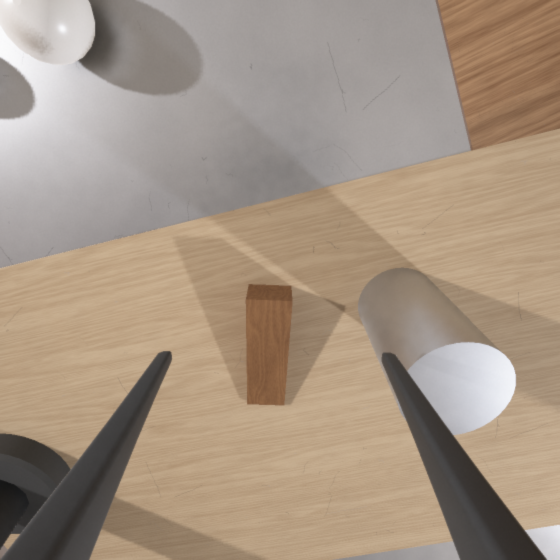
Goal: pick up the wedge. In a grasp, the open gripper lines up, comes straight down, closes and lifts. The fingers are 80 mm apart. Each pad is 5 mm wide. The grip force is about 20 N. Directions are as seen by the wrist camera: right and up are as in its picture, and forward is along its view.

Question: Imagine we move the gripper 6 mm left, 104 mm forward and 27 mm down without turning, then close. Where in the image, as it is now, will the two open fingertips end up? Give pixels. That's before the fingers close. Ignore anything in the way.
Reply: [209, 363] and [329, 363]

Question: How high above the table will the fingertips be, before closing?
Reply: 8 mm

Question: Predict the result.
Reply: It's held firmly, and lifts cleanly.

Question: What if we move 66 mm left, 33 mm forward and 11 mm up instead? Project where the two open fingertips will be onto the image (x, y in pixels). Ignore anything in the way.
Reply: [53, 317] and [222, 318]

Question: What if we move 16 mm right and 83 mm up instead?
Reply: [214, 137] and [423, 139]

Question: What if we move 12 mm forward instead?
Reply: [180, 349] and [373, 350]
